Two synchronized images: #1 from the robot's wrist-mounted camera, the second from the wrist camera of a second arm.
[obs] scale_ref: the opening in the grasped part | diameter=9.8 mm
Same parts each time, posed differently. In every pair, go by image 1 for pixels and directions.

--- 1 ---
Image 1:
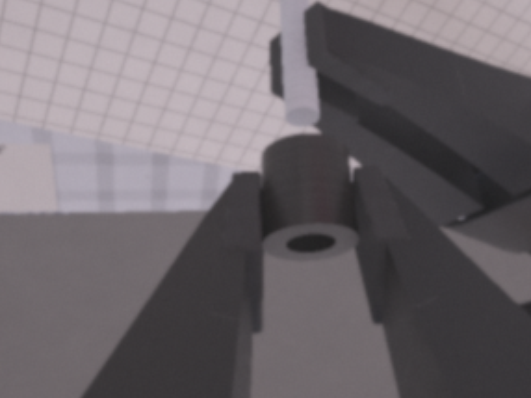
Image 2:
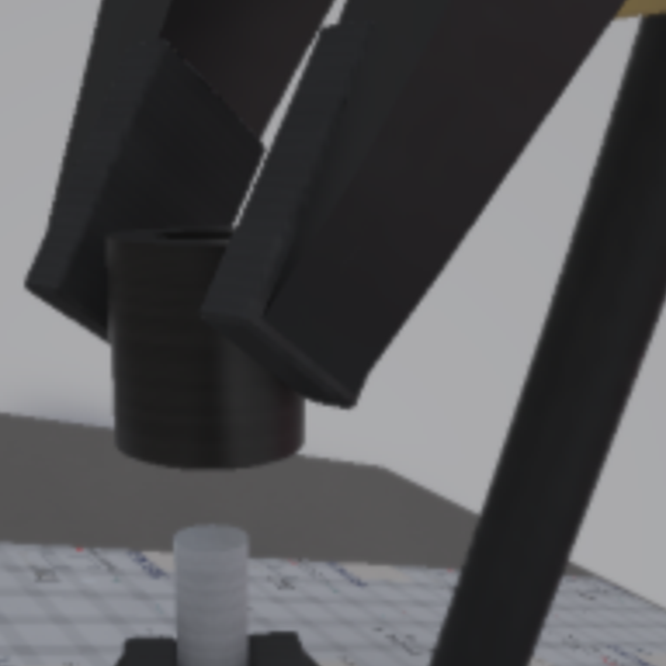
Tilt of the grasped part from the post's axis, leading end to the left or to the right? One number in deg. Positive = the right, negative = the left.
0

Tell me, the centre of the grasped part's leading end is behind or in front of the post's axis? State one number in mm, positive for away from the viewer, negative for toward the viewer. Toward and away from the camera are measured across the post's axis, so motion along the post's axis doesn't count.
0.0

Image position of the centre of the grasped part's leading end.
(305, 156)

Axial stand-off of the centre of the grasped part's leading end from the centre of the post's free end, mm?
10.0 mm

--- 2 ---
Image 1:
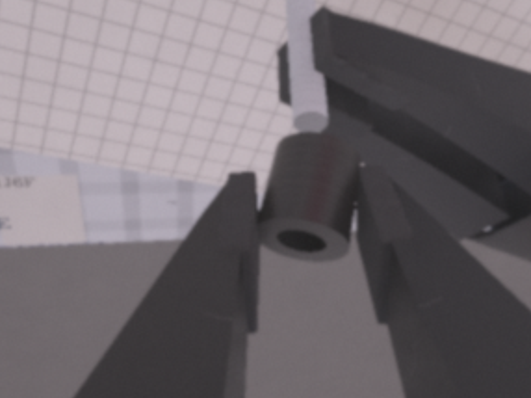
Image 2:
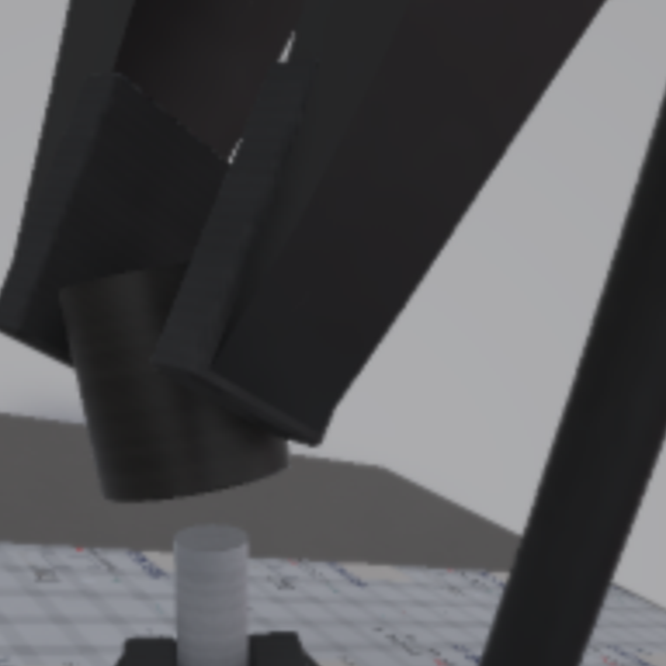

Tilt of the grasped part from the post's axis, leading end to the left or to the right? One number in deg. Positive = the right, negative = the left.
14

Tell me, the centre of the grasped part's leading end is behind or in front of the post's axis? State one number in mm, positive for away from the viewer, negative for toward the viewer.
2.9

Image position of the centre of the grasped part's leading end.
(318, 156)

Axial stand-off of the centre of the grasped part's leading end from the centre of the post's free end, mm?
7.1 mm

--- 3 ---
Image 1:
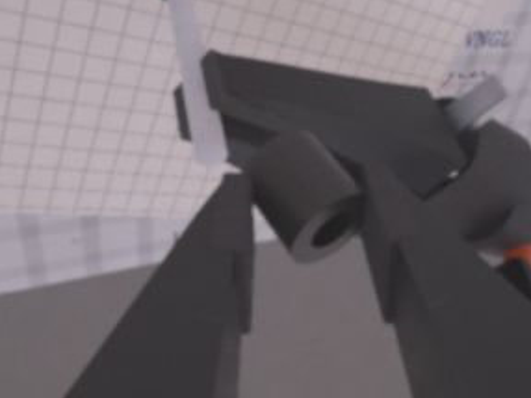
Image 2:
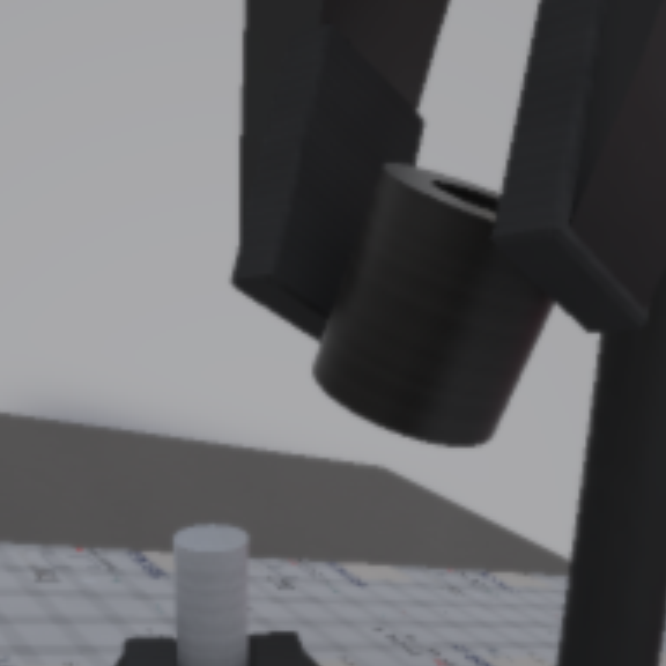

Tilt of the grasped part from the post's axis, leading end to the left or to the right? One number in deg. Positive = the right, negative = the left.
-18

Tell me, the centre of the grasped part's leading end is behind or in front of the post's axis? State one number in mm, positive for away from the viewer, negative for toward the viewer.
-11.7

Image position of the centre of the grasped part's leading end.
(279, 164)

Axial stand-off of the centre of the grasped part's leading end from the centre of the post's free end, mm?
14.3 mm

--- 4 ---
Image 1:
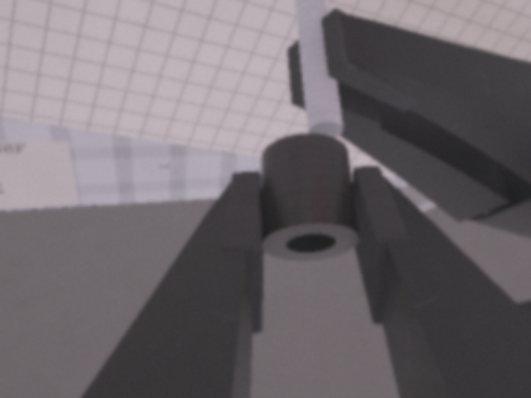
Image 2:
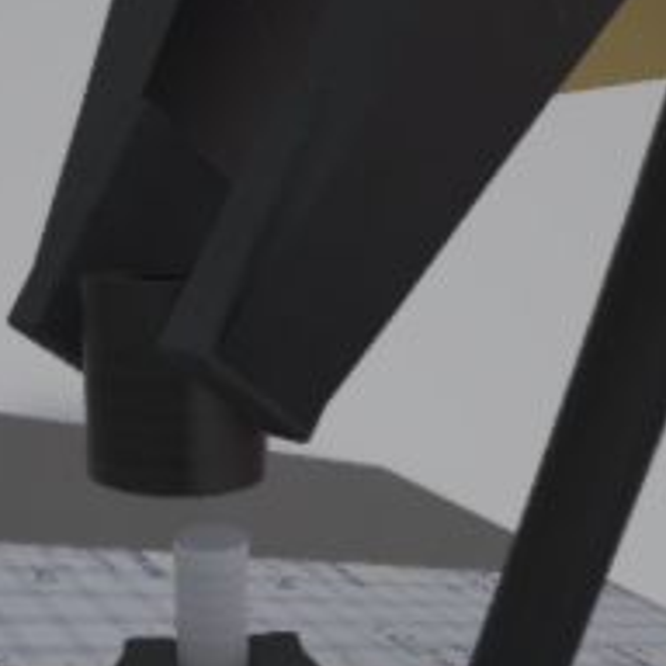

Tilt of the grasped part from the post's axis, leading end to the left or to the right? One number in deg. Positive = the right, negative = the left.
1

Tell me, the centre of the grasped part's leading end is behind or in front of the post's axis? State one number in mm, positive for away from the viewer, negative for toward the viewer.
-0.3

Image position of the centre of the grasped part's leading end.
(305, 156)

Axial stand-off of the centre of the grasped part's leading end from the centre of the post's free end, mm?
5.7 mm

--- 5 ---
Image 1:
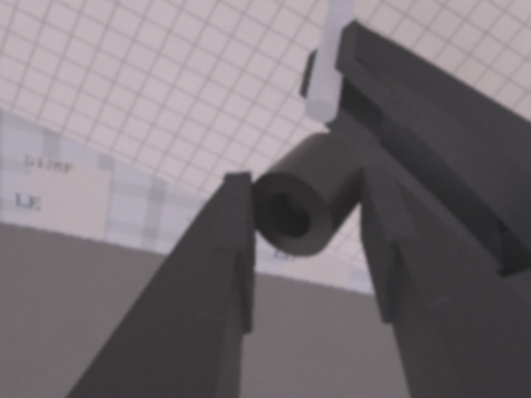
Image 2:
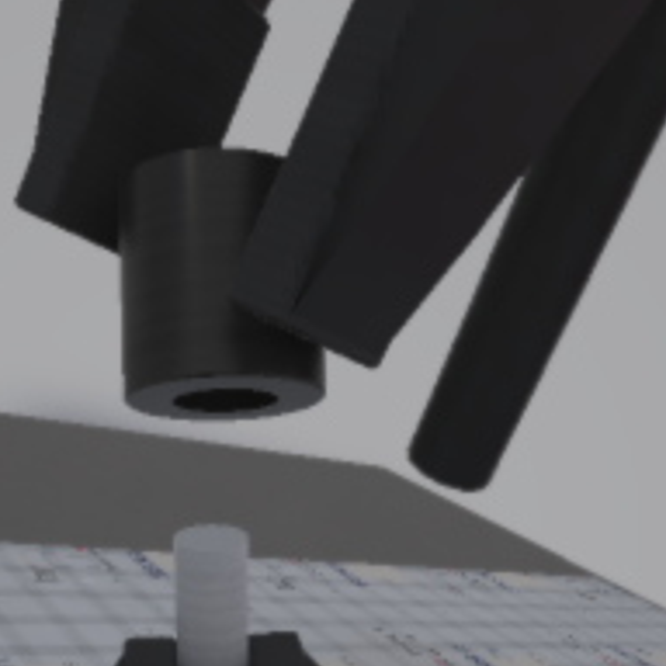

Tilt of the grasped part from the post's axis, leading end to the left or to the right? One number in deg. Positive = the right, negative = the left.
21

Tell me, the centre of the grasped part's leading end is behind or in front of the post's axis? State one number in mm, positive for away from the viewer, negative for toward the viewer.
2.3

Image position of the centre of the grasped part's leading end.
(331, 170)

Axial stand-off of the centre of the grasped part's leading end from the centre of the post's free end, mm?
15.4 mm
